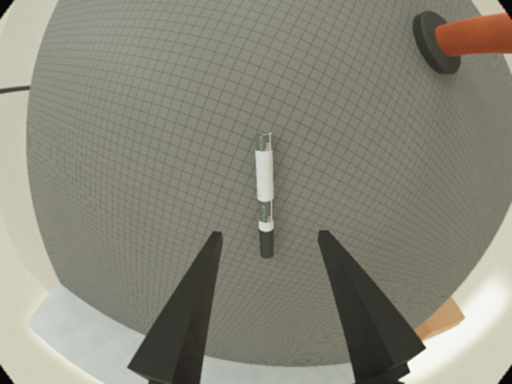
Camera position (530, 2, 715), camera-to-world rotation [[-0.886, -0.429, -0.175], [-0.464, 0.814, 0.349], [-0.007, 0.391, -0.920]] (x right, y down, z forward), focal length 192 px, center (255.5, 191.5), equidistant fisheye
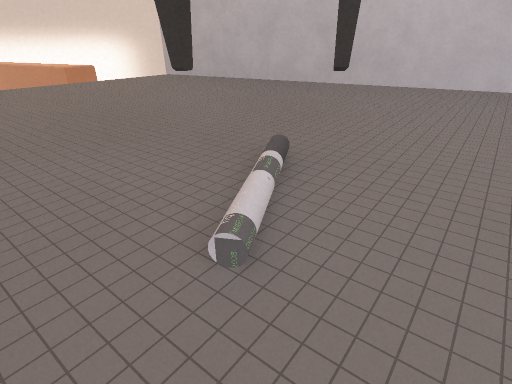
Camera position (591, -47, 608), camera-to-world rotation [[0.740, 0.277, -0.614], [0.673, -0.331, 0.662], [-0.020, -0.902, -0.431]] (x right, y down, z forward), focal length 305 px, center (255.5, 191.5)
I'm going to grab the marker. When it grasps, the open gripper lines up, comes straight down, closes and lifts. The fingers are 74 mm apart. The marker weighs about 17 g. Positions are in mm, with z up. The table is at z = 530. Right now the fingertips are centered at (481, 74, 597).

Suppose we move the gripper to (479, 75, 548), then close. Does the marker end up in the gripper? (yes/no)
no

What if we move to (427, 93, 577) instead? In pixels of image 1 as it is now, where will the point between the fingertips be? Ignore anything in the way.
(307, 258)

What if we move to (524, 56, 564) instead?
(233, 177)

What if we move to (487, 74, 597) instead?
(263, 233)

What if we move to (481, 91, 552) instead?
(259, 221)

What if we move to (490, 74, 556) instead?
(260, 206)

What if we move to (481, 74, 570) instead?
(269, 218)

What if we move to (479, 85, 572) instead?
(264, 229)
